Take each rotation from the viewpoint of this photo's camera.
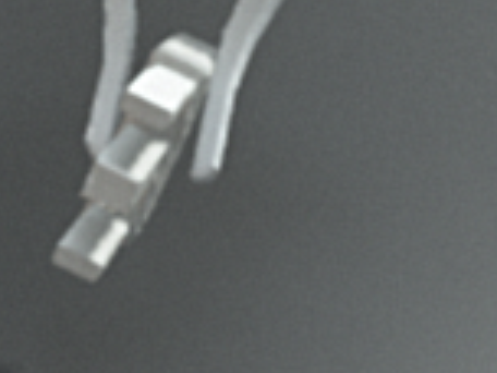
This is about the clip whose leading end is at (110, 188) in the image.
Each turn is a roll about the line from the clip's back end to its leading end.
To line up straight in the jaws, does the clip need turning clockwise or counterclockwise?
counterclockwise
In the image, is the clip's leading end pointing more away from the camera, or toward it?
toward
